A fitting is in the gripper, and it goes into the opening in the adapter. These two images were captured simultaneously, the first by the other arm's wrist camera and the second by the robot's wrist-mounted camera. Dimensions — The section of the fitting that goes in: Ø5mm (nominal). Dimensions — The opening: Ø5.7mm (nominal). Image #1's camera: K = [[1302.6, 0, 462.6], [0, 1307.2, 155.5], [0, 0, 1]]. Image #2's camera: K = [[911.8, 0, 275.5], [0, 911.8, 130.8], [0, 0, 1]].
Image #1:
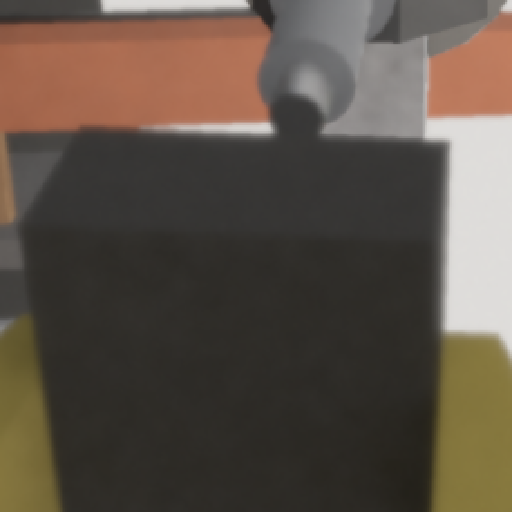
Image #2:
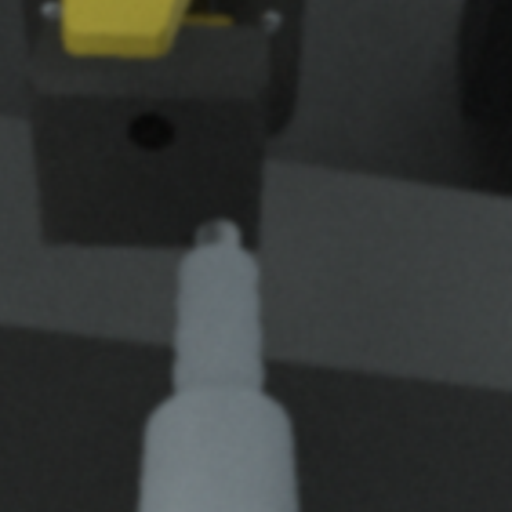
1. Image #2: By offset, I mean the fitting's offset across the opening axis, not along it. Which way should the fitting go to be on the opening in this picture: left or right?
left
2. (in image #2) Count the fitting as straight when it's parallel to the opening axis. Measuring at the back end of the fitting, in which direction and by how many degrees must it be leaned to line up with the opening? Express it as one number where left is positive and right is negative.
+2°
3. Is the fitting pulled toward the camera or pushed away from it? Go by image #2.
pushed
